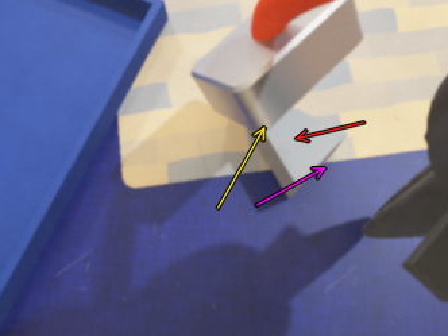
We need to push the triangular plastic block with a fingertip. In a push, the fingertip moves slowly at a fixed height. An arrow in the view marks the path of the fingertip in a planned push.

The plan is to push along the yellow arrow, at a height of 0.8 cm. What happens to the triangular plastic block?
It slides, and turns clockwise by about 35° (seen from above).
